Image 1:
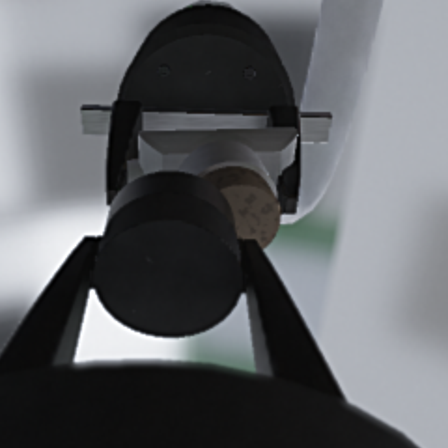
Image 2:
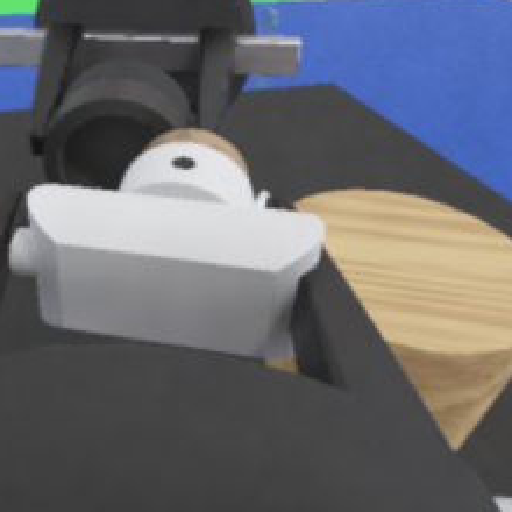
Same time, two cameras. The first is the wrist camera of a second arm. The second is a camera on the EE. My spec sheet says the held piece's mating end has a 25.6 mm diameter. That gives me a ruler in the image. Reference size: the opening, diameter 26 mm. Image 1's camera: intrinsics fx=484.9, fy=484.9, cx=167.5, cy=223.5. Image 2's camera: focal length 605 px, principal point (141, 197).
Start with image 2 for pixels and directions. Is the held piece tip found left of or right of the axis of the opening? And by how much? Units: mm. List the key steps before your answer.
Tip at (192, 176), opening at (115, 167)
Gap along the axis ≈ 1.8 mm
Pushed straight in, it lands at (192, 172)
Its miss has a component of 76.8 px right
Scale that way ≈ 4.3 px/mm
Offset = 76.8 / 4.3 = 17.9 mm
Answer: right, 17.9 mm
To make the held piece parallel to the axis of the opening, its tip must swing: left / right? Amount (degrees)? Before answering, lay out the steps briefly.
Tip at (192, 176)
30 mm back along its center line: (172, 258)
If it were straight, that would be at (190, 260)
The difference has a component of 18.2 px left
At about 5.31 px/mm, that's 18.2 / 5.31 = 3.4 mm
Its tail end leans asin(3.4 / 30) = 7° that way, so its tip points right
Answer: left, 7°
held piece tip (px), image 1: (236, 224)
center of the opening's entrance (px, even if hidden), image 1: (170, 228)
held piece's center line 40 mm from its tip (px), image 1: (212, 163)
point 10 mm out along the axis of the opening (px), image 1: (171, 209)
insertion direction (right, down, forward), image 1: [-0.03, 0.53, -0.85]
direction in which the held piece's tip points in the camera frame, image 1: [0.08, 0.52, -0.85]
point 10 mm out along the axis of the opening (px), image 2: (110, 190)
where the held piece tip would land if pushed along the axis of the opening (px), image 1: (236, 228)
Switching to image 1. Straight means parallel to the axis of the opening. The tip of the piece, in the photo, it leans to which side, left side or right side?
right
